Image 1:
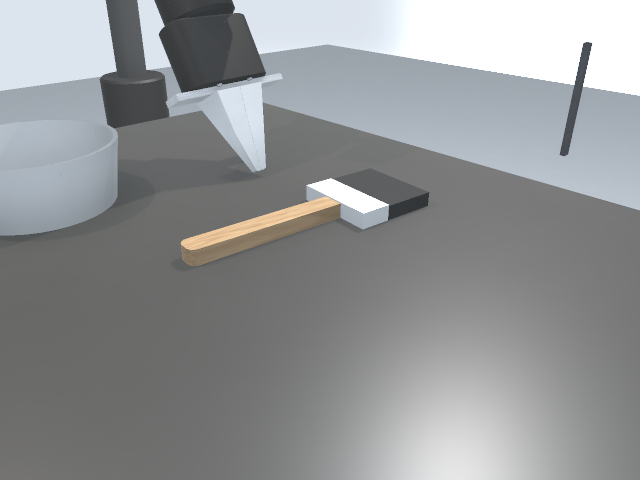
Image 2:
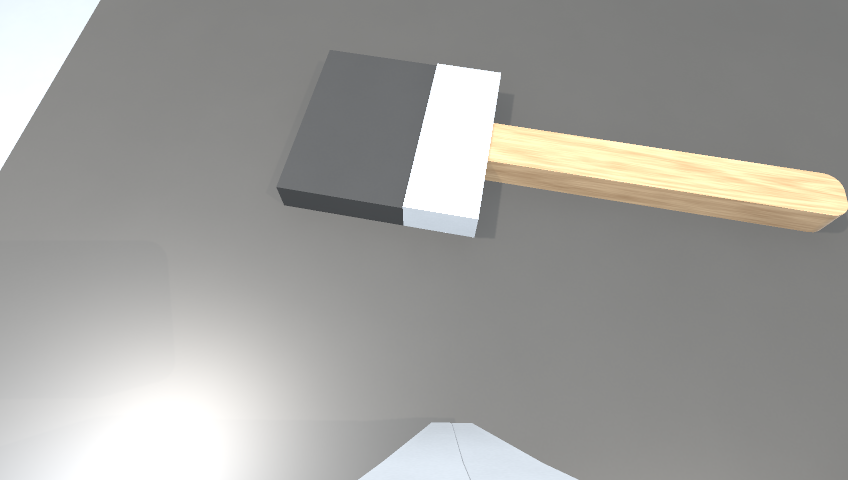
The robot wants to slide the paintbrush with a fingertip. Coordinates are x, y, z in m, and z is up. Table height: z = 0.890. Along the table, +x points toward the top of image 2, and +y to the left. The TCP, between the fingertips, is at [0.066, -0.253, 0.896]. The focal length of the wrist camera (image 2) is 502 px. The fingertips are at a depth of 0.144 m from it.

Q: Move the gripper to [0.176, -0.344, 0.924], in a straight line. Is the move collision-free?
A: Yes
